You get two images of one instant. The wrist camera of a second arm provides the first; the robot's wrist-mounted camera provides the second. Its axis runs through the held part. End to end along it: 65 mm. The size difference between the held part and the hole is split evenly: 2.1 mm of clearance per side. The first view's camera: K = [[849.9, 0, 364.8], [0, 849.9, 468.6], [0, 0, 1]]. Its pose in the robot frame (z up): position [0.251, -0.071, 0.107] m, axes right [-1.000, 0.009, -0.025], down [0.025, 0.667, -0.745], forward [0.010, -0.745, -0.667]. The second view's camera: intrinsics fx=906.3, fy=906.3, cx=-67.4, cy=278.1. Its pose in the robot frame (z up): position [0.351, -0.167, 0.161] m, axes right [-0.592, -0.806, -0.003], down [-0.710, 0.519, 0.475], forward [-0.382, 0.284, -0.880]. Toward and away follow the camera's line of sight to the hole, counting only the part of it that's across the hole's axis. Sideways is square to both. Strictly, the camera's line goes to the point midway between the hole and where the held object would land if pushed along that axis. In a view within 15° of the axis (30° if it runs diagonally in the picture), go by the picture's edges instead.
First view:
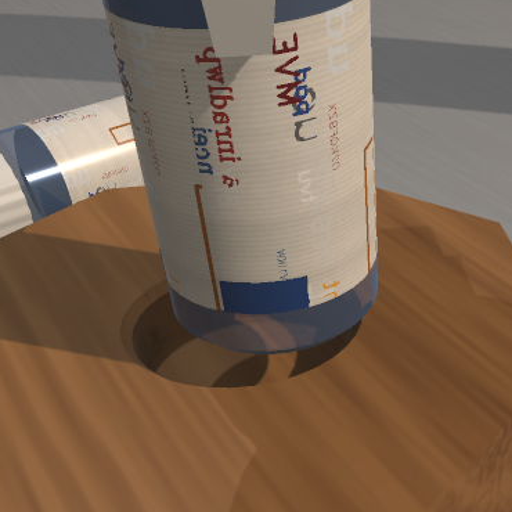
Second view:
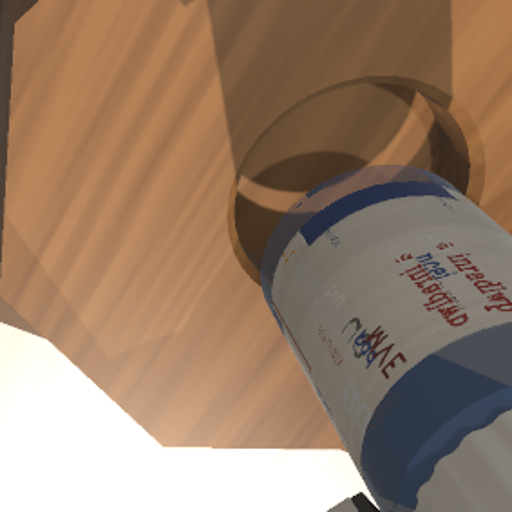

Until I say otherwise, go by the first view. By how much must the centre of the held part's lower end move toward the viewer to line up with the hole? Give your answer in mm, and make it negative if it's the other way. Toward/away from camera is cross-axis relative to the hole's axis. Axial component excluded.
-4

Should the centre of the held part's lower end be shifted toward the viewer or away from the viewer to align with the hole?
away

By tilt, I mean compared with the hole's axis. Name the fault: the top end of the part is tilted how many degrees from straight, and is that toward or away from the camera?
2 degrees toward the camera

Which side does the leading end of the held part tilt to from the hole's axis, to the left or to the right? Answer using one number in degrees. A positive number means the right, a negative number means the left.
1

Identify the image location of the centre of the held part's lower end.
(276, 301)

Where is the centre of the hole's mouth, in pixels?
(242, 316)

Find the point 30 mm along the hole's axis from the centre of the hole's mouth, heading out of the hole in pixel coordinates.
(214, 120)

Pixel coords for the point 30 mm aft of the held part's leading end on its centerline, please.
(250, 96)

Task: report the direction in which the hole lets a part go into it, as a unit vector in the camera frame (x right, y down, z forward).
[0.03, 0.74, 0.67]

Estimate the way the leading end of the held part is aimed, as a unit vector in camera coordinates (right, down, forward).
[0.04, 0.72, 0.70]

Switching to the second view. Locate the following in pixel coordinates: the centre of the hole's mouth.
(354, 199)

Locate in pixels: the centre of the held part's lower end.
(361, 254)

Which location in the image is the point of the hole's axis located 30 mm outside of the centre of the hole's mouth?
(455, 299)

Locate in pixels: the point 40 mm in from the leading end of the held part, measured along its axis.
(496, 423)

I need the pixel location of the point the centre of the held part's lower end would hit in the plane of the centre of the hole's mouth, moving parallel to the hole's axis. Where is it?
(349, 241)

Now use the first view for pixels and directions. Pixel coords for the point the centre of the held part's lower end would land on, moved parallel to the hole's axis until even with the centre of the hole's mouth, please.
(279, 327)
